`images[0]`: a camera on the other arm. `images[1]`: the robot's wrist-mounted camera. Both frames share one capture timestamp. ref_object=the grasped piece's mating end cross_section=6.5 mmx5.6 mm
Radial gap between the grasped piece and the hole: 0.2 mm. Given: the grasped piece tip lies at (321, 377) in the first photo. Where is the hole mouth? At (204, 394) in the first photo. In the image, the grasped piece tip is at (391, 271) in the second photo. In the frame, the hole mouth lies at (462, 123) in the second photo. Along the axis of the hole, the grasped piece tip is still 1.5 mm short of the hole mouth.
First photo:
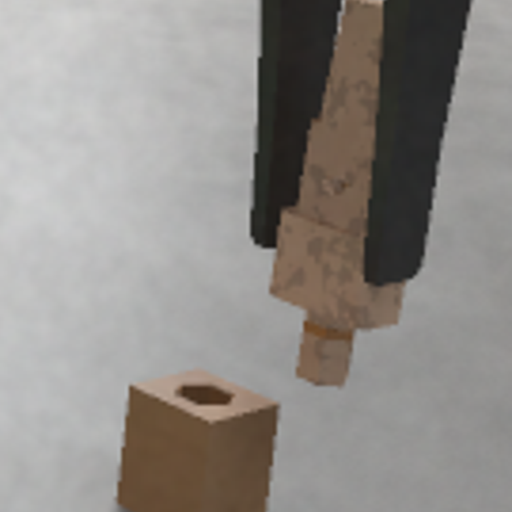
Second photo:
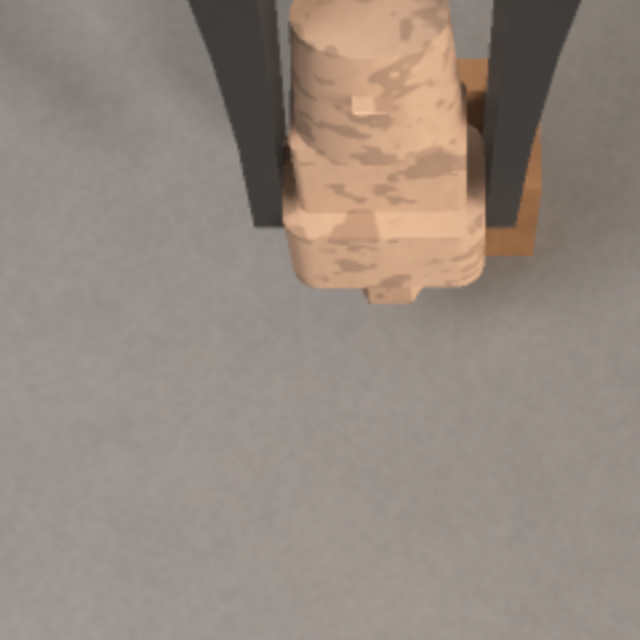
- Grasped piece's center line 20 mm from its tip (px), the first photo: (349, 207)
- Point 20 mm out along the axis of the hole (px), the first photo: (225, 218)
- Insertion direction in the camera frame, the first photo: [-0.11, 0.99, 0.11]
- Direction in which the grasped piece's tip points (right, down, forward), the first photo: [-0.15, 0.98, 0.10]
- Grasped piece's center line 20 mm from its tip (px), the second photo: (382, 169)
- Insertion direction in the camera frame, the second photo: [0.02, 0.32, 0.95]
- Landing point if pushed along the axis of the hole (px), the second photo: (391, 279)
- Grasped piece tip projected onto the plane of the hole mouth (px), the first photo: (319, 390)

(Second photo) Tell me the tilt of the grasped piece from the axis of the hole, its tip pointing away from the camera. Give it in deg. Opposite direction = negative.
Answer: 1.7

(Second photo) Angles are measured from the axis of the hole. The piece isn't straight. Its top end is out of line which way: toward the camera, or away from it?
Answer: toward

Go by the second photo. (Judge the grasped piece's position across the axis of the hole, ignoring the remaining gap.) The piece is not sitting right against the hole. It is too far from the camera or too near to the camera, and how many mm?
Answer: Too near to the camera, by 14 mm.

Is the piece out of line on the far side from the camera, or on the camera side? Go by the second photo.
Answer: On the camera side, 14 mm.

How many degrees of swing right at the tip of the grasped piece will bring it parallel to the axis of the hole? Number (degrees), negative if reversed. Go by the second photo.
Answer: -1.3

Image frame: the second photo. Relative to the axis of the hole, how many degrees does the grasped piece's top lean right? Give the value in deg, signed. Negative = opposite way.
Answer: -1.3

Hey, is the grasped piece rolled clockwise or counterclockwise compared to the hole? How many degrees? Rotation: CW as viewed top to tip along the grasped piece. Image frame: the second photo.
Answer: 0.0 deg

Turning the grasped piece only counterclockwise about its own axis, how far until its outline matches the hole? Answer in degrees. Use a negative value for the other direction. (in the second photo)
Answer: 0.0

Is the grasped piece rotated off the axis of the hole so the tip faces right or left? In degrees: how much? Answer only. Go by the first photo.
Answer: Left, 2.1 deg

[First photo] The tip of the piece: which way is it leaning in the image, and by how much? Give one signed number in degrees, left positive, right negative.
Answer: 2.1°
